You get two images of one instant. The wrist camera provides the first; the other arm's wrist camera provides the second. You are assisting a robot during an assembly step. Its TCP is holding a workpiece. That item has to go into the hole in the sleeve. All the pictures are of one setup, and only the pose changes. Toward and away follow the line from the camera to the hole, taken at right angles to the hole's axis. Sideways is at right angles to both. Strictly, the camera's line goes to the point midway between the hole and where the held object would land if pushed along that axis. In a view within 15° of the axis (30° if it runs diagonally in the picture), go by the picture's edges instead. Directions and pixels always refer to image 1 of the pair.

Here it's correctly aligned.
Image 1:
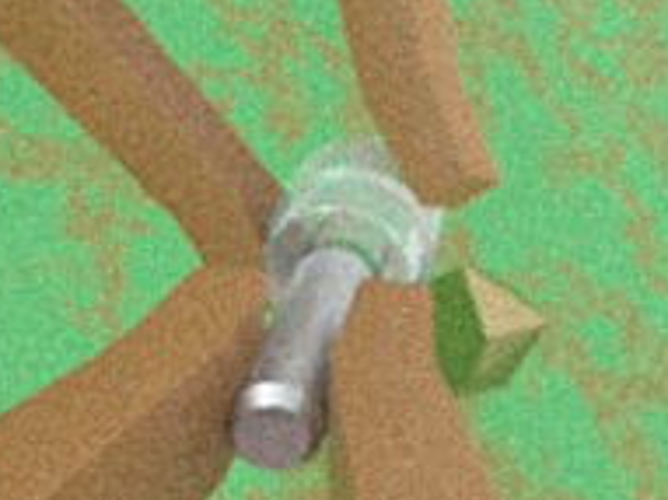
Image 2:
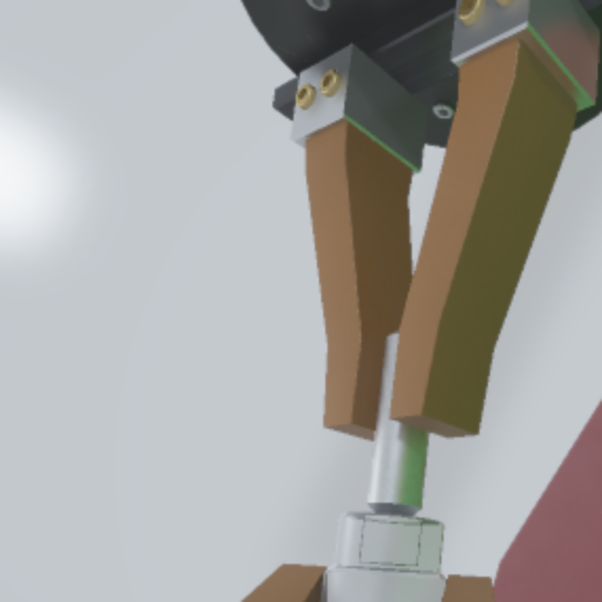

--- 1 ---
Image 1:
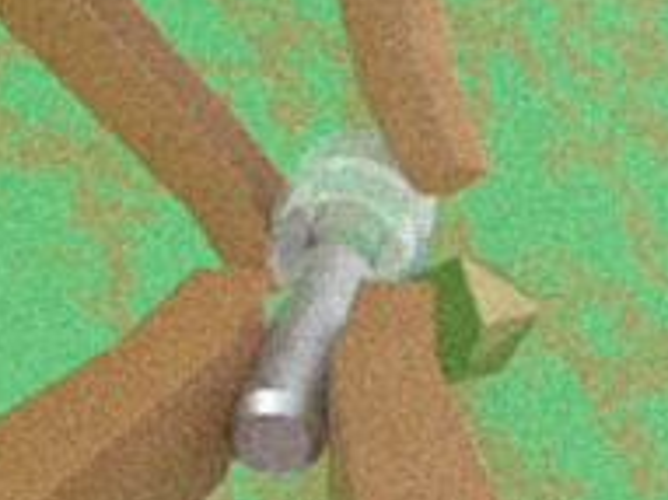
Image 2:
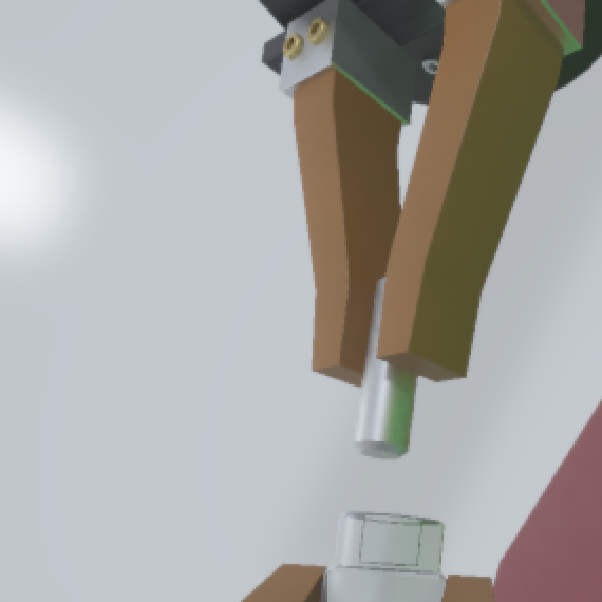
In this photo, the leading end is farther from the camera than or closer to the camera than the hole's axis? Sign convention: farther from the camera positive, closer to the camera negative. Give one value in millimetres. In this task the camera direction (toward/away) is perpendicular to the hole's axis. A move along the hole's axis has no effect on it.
-3.6

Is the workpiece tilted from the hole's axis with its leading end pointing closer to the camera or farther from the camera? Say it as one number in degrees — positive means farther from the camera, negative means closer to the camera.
-2

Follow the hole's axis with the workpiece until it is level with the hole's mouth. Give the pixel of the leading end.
[350, 238]

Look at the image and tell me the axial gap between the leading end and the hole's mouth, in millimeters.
11.3

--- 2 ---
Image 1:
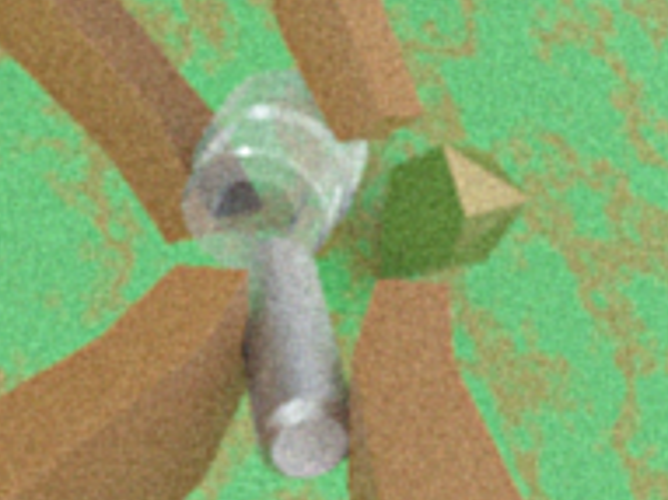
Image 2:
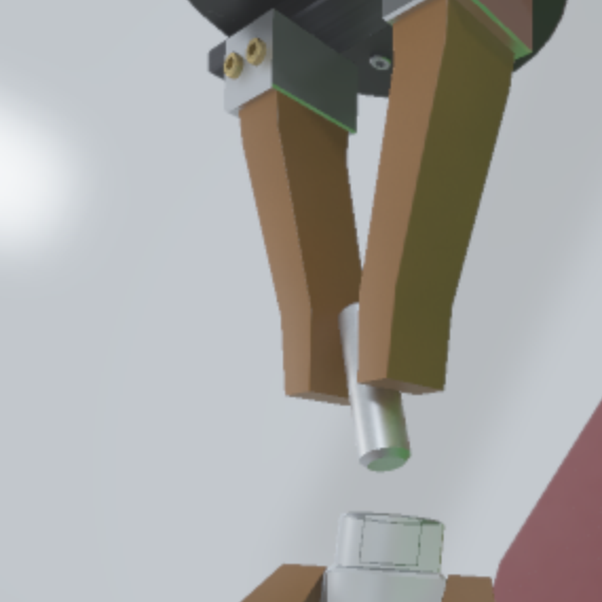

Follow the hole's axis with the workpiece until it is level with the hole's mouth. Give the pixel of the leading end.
[291, 224]

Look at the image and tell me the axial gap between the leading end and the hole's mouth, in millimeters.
10.6

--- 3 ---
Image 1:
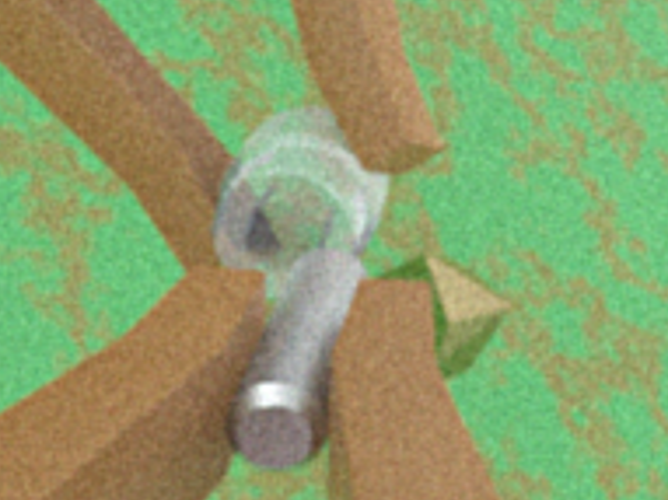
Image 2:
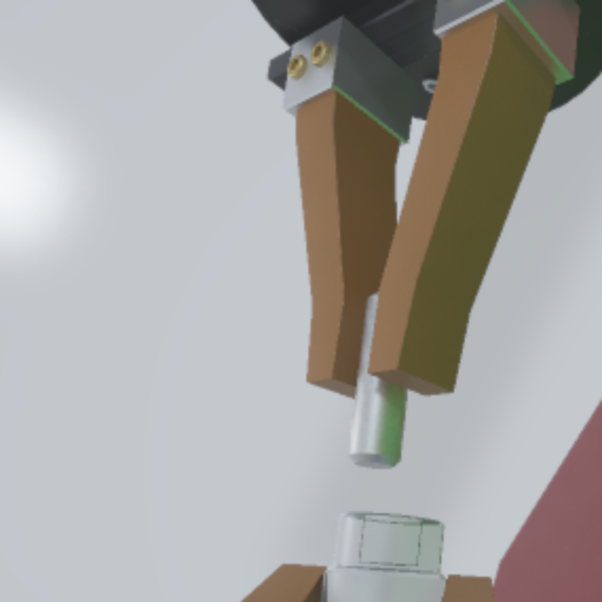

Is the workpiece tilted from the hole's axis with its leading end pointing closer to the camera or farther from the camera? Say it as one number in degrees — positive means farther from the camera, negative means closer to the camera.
0

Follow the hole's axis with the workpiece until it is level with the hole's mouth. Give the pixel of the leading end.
[343, 245]

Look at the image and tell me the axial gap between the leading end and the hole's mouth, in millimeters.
10.4

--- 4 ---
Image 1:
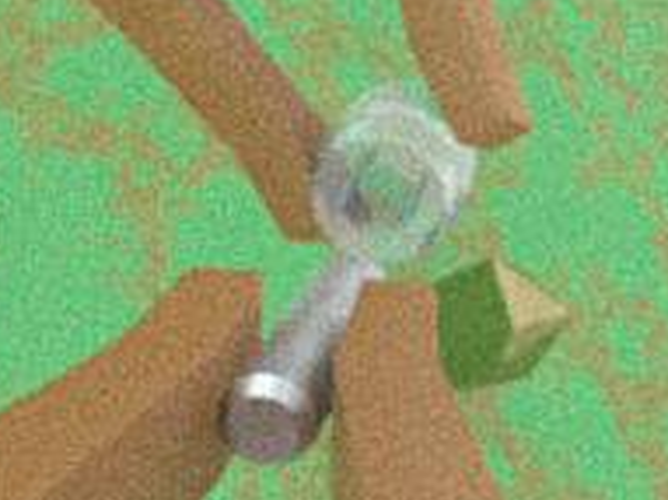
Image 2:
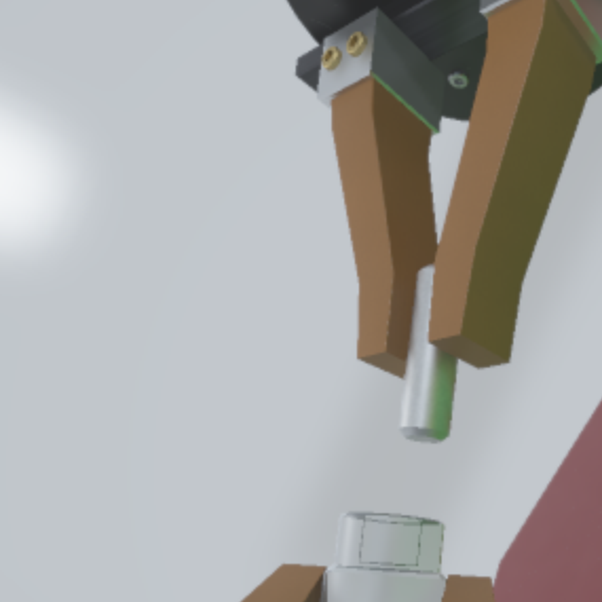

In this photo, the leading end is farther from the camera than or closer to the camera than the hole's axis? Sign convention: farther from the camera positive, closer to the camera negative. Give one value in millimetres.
5.0

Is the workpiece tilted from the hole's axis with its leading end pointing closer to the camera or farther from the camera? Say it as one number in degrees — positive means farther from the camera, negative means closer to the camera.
0

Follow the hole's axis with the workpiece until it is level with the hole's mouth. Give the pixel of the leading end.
[375, 236]

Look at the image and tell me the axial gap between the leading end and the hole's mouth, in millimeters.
16.1

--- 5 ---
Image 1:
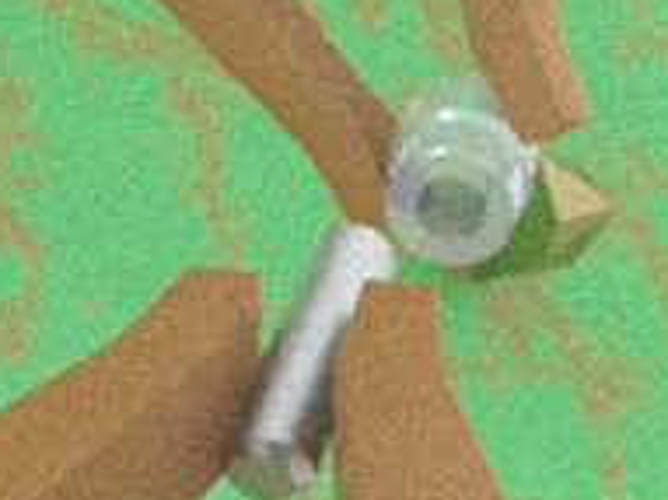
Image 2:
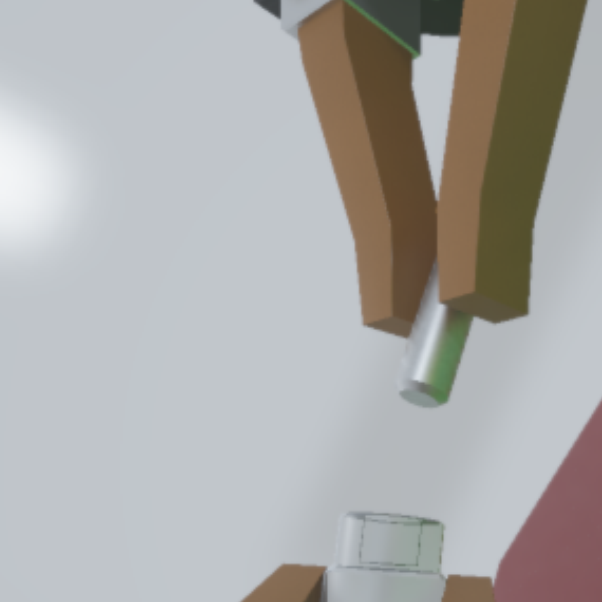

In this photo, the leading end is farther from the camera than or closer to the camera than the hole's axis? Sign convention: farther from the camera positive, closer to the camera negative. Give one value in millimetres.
-2.8

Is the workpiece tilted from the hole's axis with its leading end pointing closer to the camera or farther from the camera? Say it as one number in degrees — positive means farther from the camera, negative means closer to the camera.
-12

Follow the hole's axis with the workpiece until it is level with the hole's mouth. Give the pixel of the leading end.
[389, 171]

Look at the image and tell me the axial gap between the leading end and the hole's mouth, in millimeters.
20.2
